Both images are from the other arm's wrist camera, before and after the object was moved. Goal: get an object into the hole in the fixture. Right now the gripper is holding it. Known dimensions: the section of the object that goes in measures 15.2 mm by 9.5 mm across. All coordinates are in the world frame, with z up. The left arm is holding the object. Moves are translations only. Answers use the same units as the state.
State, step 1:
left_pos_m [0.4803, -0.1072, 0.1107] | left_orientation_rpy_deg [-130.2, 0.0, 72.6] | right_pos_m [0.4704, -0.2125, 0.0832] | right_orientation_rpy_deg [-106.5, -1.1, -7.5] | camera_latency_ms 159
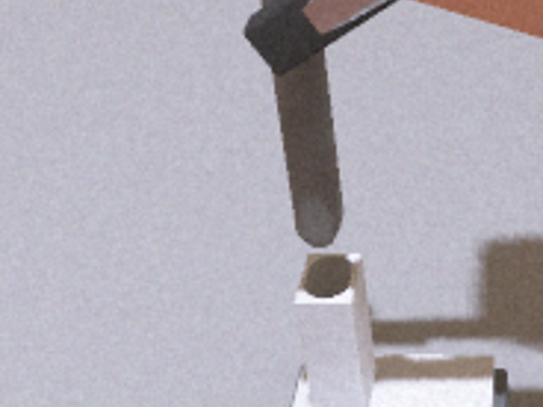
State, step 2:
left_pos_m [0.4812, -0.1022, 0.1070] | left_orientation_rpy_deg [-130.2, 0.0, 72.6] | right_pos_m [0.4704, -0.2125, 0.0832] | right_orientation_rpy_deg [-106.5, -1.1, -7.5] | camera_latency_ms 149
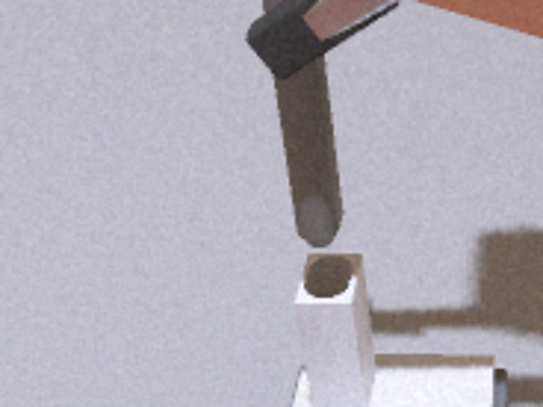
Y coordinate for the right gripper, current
-0.2125

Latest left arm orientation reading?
[-130.2, 0.0, 72.6]
